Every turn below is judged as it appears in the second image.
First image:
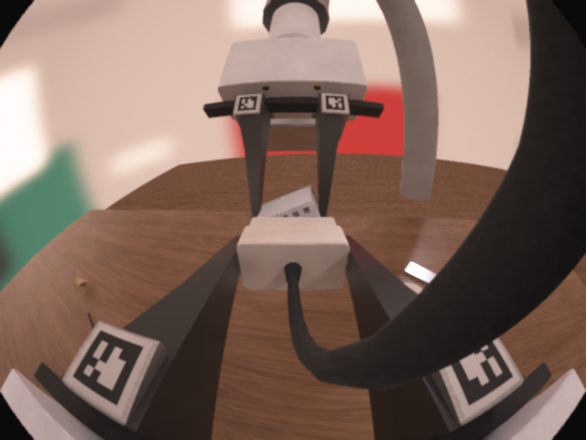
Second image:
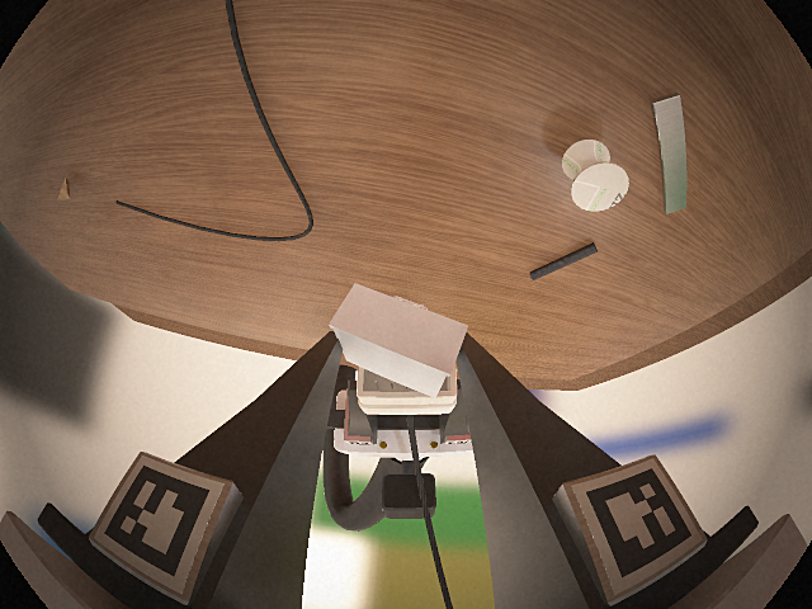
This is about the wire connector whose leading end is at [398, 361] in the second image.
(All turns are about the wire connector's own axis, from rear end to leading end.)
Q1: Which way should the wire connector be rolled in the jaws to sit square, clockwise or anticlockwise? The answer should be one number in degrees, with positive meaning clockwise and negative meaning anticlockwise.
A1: -23.4

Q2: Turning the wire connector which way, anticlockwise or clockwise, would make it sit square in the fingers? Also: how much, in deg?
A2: 23.4° anticlockwise
